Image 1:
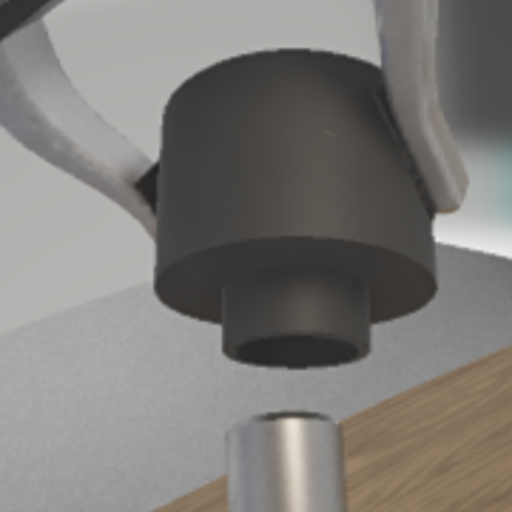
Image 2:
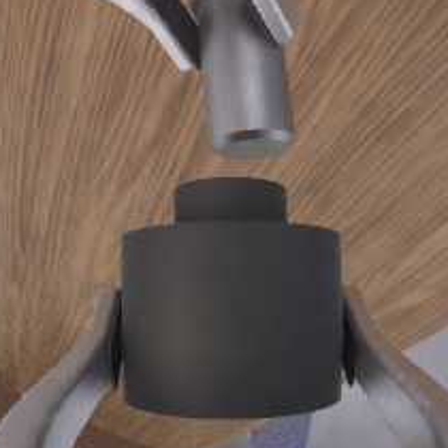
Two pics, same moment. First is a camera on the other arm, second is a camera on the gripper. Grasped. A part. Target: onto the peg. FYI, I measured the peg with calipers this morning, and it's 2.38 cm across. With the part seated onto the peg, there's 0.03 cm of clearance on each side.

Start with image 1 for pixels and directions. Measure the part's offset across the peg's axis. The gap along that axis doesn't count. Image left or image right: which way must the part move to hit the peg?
Image left

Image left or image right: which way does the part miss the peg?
Image right

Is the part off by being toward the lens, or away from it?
Toward the lens, 8.7 mm.

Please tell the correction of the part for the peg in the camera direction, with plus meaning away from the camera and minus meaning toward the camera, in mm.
+8.7 mm

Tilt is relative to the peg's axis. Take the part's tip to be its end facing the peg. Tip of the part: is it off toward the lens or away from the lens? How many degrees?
Away from the lens, 3°

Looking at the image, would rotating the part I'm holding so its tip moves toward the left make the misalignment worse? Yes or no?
Yes
